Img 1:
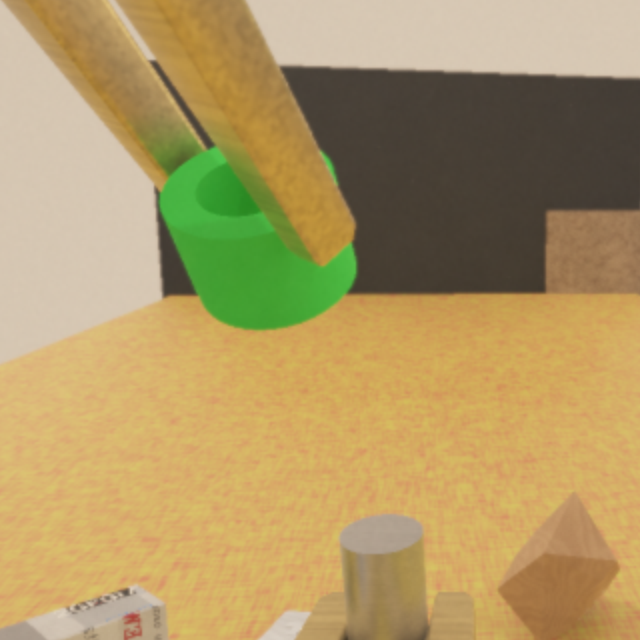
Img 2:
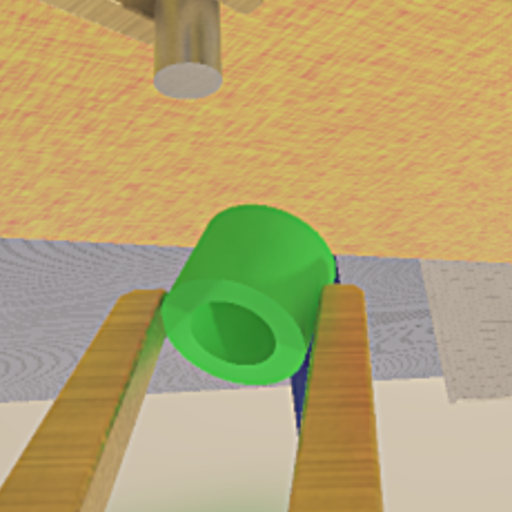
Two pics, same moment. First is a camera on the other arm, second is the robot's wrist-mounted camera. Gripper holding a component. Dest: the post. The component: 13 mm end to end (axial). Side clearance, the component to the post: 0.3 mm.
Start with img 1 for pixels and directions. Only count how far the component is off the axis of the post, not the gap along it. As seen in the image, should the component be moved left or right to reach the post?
Right

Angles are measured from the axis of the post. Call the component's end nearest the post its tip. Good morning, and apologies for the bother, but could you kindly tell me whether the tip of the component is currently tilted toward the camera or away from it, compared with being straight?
Away

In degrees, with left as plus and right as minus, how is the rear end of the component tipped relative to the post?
+9°

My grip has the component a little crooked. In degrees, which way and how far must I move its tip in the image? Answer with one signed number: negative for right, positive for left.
9°

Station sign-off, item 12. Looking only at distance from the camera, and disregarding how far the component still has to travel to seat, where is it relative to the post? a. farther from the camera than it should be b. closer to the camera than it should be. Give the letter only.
a

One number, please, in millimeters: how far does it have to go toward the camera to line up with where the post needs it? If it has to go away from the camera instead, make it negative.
+7.0 mm

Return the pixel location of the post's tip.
[381, 533]

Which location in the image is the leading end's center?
[279, 278]

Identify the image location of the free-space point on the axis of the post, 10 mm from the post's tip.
[376, 454]

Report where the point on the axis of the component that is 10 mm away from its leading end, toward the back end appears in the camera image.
[255, 206]

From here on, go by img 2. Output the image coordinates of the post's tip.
[188, 81]

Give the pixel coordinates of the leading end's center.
[269, 255]

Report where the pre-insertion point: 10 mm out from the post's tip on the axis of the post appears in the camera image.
[188, 142]

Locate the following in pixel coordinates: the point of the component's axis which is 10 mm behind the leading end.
[240, 316]

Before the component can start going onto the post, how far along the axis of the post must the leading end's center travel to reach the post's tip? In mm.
29.7 mm

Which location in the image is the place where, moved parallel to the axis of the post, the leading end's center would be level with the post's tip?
[259, 58]

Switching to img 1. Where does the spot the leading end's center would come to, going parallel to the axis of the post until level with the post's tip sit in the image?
[302, 516]
